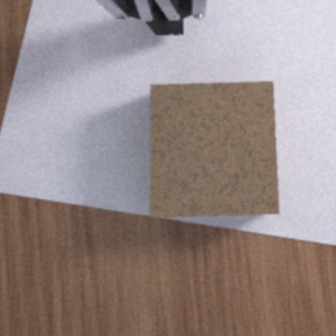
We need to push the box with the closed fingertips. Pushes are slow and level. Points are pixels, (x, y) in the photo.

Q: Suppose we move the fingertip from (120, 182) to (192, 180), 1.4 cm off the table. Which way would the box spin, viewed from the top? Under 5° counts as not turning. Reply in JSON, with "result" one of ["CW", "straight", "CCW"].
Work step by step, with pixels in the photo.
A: In the photo, it goes mostly right.
The center of mass is at (214, 148).
The push's line passes below the center of mass.
Pushing right, below the center of mass, turns it counterclockwise.
Answer: {"result": "CCW"}
